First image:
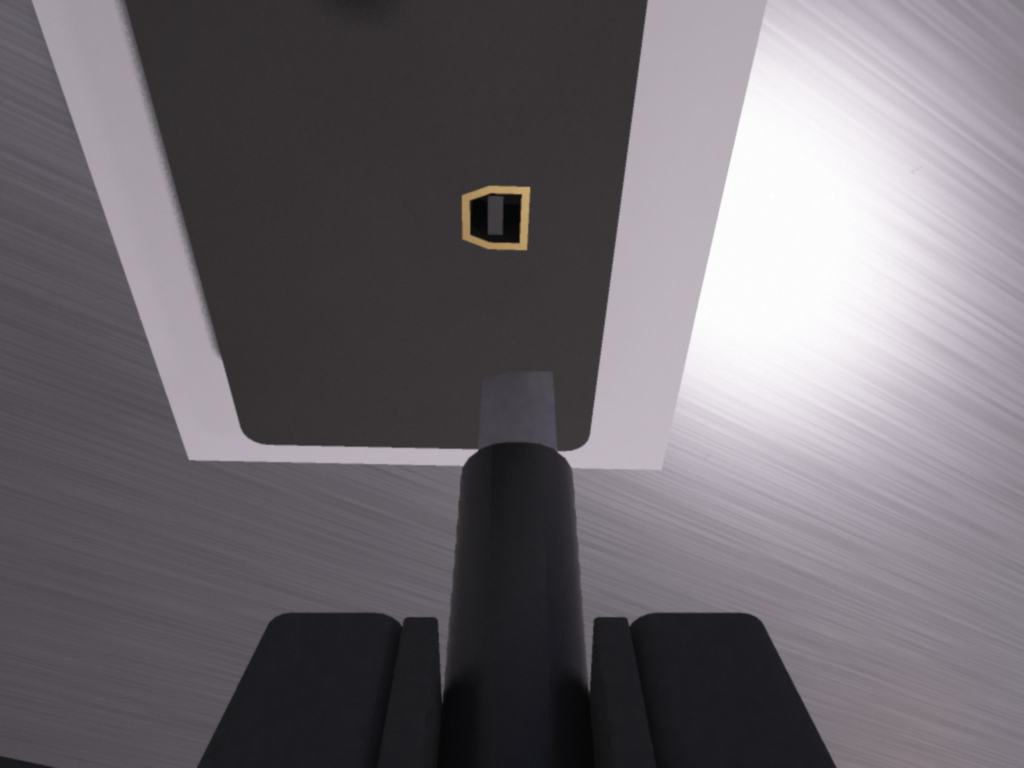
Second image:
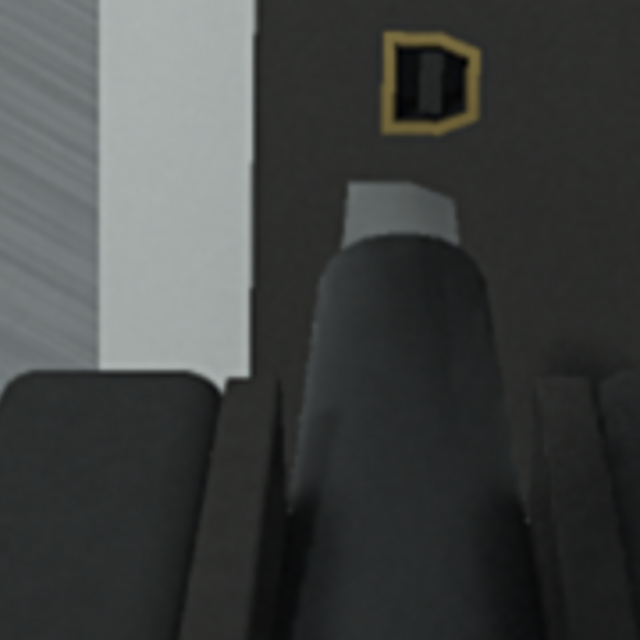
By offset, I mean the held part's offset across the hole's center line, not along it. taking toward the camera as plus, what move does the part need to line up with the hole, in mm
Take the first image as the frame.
-2 mm

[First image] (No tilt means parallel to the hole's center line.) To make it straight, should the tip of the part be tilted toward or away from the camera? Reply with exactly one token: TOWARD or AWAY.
TOWARD

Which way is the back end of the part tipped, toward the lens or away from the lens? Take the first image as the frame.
Toward the lens

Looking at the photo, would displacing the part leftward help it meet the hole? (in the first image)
Yes
